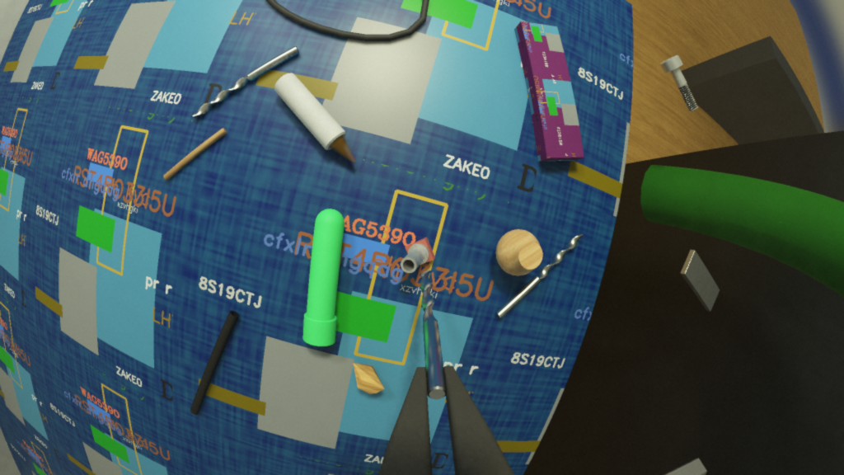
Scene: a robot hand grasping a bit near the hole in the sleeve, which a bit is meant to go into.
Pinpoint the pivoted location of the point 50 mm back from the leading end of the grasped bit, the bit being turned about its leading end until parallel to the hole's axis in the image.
[397, 314]
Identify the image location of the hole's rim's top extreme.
[408, 259]
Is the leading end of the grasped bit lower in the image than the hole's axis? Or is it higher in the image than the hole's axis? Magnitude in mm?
lower, 2.4 mm
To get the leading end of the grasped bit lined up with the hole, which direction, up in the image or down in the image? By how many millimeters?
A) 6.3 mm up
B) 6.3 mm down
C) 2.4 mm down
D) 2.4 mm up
D
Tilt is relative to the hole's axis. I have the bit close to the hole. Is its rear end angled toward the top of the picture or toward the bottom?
Bottom
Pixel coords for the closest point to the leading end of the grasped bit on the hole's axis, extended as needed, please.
[406, 267]
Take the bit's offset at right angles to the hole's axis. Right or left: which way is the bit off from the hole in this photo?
It's off to the right.
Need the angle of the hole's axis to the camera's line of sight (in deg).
23 degrees
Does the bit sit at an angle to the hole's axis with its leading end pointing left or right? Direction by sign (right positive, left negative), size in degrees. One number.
-15
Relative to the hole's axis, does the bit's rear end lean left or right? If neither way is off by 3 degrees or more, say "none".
right
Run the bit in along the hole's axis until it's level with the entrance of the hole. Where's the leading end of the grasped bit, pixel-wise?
[427, 270]
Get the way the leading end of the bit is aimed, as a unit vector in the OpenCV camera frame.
[-0.03, -0.35, 0.94]
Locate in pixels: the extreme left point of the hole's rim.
[402, 264]
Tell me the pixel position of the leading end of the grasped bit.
[425, 273]
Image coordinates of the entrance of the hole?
[408, 265]
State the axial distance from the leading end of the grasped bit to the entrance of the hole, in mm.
4.2 mm
